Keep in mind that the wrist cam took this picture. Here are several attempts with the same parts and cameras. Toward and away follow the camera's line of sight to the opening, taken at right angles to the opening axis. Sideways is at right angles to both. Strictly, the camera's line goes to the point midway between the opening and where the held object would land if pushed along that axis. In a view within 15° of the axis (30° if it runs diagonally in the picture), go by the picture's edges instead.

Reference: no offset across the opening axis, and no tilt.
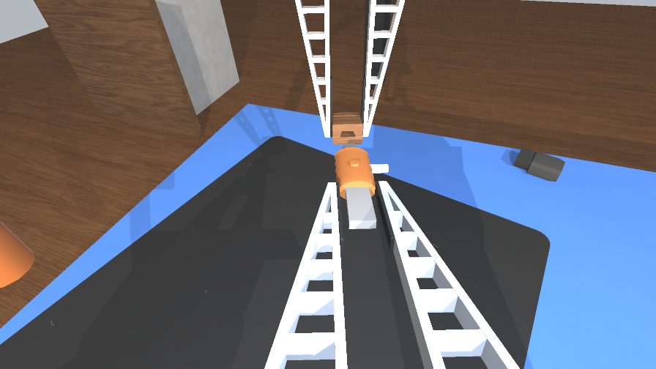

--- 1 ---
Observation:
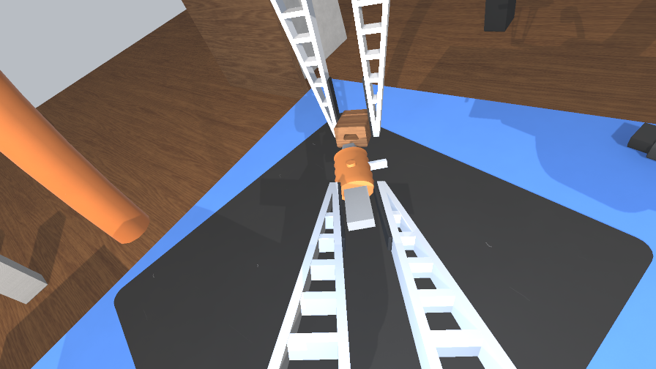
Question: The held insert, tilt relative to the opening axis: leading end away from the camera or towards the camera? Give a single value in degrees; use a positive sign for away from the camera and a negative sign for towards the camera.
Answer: 15
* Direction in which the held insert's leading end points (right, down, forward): [-0.01, -0.50, 0.87]
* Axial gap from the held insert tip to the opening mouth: 7.7 mm

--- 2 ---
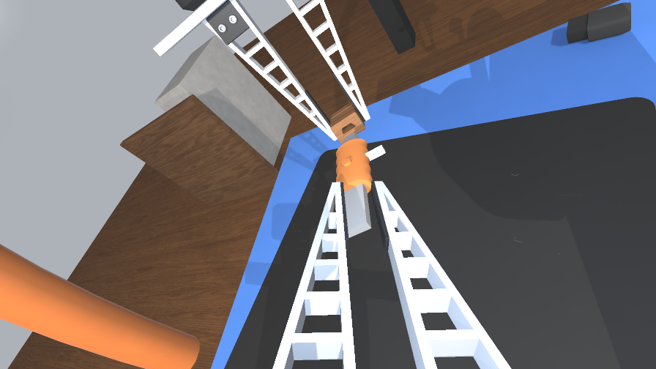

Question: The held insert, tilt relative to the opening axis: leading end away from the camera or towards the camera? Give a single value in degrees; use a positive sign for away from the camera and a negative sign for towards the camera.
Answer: -6
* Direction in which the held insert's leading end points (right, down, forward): [0.02, -0.59, 0.80]
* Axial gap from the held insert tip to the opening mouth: 24.3 mm

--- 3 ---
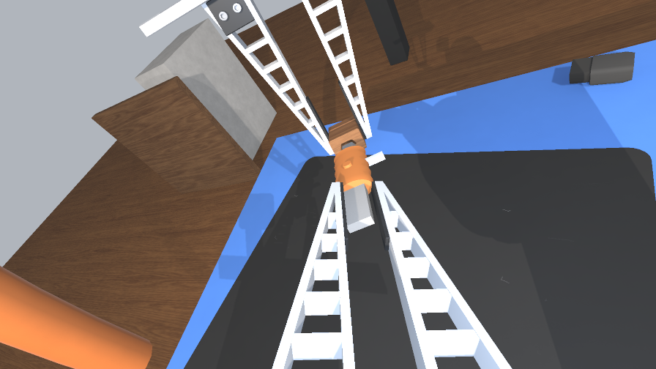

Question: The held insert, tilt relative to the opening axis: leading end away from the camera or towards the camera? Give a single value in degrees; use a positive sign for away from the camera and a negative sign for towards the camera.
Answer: 0
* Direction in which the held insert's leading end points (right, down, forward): [-0.01, -0.50, 0.87]
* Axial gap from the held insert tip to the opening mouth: 2.3 mm

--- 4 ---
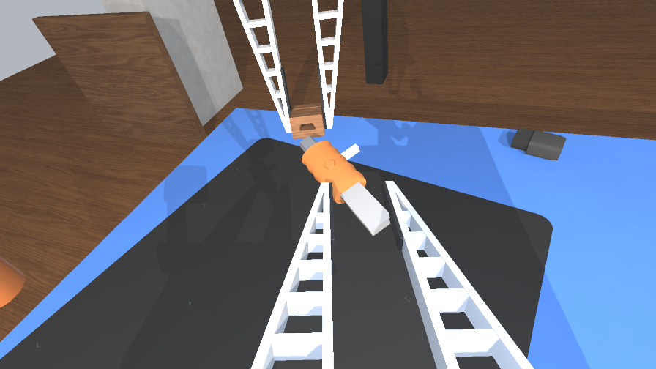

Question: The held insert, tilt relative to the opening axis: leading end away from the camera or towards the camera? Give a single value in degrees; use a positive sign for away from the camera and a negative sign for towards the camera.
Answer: -3
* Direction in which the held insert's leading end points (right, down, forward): [-0.45, -0.54, 0.71]
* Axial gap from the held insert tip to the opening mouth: 12.8 mm

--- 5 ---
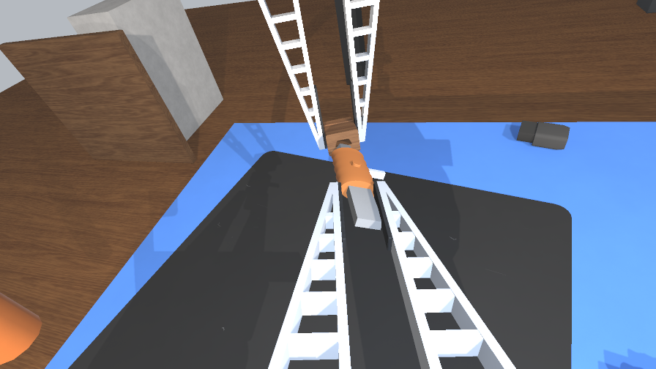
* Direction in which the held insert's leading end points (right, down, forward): [-0.08, -0.49, 0.87]
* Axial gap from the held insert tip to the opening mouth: 2.5 mm

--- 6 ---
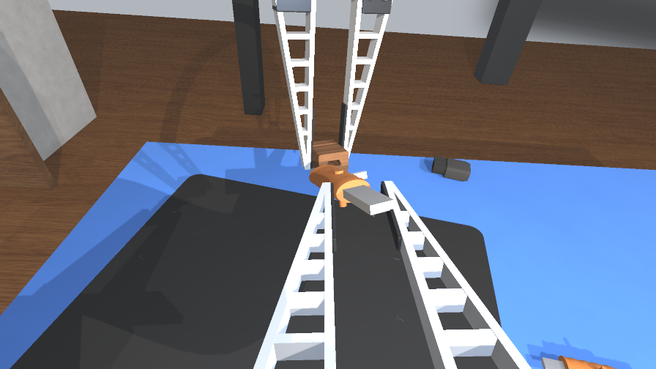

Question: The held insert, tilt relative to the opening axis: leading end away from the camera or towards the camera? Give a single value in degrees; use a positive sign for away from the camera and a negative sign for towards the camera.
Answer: 9
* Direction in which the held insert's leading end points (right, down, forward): [-0.36, -0.23, 0.90]
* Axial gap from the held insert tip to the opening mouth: 0.5 mm
